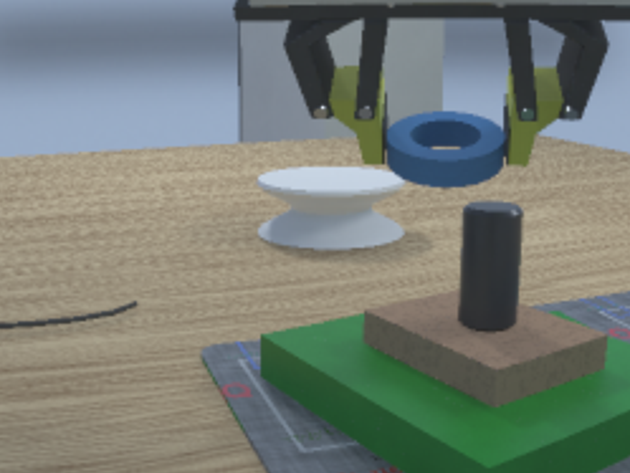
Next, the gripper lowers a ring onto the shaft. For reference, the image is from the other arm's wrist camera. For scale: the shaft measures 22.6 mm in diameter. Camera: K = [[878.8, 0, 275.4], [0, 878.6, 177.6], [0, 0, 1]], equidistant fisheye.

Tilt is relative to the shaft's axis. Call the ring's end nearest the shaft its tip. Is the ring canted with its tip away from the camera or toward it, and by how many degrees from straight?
Tip away from the camera, 17°

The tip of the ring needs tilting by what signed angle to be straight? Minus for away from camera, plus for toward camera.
+17°

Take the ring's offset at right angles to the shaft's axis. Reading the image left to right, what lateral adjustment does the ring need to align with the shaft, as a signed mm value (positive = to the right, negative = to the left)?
+18.0 mm

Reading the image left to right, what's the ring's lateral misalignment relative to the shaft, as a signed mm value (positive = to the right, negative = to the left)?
-18.0 mm

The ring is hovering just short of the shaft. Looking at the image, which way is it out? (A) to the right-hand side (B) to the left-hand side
B
